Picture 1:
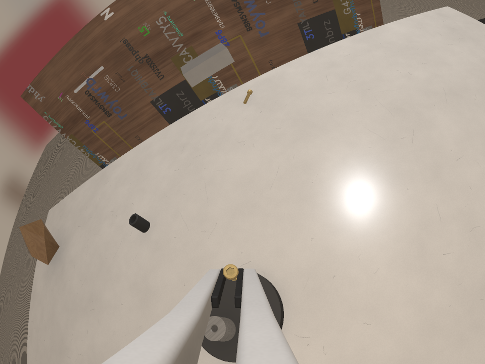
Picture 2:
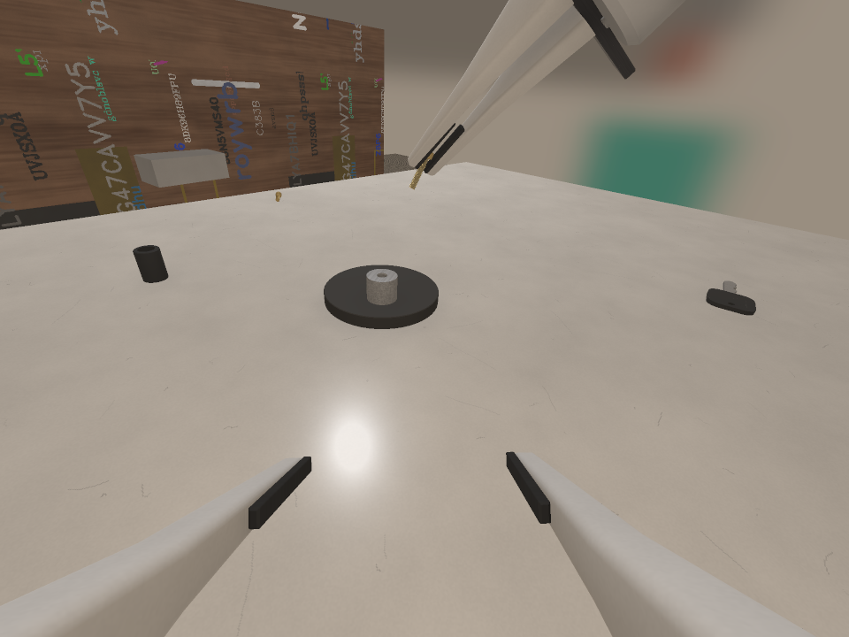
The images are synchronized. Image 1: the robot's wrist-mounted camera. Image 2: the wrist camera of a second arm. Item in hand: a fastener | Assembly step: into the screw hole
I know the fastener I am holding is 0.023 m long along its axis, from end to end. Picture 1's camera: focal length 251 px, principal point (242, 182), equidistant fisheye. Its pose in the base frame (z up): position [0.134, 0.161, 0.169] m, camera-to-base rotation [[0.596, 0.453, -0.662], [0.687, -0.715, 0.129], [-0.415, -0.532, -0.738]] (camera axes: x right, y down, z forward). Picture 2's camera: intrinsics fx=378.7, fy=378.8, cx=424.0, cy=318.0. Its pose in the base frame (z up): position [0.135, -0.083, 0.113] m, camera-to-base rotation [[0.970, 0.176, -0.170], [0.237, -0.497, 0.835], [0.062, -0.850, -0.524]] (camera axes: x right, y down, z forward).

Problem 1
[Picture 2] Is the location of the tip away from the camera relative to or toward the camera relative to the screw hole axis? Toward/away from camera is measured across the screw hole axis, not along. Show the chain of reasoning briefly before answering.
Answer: Picture 2: tip at (411, 188), screw hole at (382, 275)
Picture 1: tip at (234, 276), screw hole at (213, 328)
Let g be the gap along the axis, d the offset away from picture 2's camera, and s the offset to the right in picture 2
s ≈ 15.7 mm
In picture 2 it looks 51.4 mm out along the axis: 0.9 g + 0.43 d - 0.02 s = 51.4
In picture 1 it looks -26.1 mm across the axis (down is positive): -0.88 d + 0.47 s = -26.1
Solving: g = 39.3 mm, d = 38.0 mm
So: away
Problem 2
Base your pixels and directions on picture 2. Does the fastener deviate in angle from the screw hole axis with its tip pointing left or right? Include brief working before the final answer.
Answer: Tip at (411, 188)
10 mm back along its center line: (419, 172)
If it were straight, that would be at (412, 170)
The difference has a component of 7.0 px right
At about 1.73 px/mm, that's 7.0 / 1.73 = 4.0 mm
Its rear end leans asin(4.0 / 10) = 24° that way, so its tip points left
So: left
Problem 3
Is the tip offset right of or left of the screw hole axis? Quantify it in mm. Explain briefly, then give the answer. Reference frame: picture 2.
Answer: Tip at (411, 188), screw hole at (382, 275)
Gap along the axis ≈ 39.3 mm
Pushed straight in, it lands at (409, 250)
Its miss has a component of 26.2 px right
Scale that way ≈ 1.67 px/mm
Offset = 26.2 / 1.67 = 15.7 mm
So: right, 15.7 mm
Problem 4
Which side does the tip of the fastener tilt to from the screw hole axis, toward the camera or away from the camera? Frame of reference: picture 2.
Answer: toward
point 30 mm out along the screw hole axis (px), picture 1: (186, 324)
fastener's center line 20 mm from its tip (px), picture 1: (231, 272)
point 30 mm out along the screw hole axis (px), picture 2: (382, 222)
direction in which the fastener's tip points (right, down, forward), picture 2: [-0.46, 0.81, 0.38]
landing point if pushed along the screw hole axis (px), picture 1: (262, 290)
